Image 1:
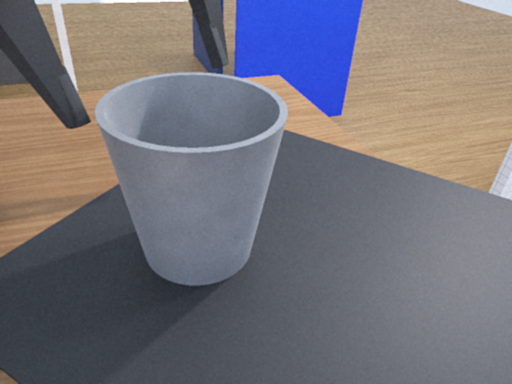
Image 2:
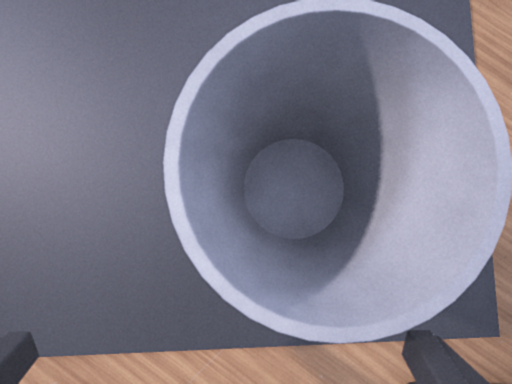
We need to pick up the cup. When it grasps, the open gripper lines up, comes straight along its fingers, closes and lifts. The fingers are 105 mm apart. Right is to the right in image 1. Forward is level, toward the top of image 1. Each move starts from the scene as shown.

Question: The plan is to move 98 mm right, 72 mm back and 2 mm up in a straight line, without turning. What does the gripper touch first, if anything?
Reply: The cup

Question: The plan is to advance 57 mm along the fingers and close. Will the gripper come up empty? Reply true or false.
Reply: true

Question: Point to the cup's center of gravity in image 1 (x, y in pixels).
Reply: (196, 188)
